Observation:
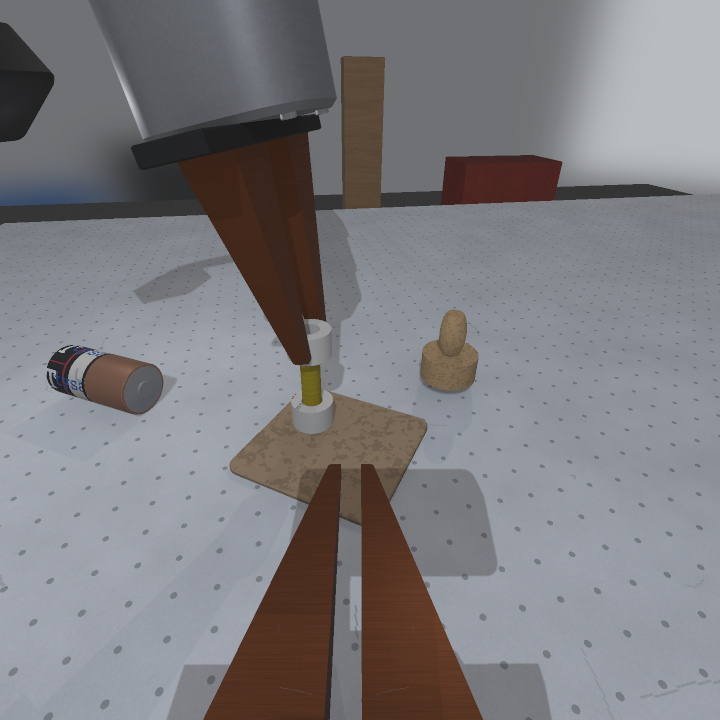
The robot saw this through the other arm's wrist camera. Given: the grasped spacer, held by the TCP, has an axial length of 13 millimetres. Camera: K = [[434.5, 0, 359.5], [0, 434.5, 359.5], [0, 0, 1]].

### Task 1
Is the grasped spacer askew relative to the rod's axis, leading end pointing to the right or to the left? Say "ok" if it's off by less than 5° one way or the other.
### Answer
ok

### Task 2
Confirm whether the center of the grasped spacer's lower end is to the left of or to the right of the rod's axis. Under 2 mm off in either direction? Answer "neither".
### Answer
neither
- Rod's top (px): (309, 362)
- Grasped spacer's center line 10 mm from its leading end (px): (308, 334)
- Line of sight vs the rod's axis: 58°
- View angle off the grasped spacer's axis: 59°
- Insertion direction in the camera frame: [-0.01, 0.85, 0.52]

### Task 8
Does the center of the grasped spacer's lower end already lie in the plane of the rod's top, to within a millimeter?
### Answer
No
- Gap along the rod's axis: 4 mm
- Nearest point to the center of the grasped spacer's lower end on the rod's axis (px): (309, 354)
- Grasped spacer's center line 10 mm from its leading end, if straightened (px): (308, 334)
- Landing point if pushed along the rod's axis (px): (310, 362)
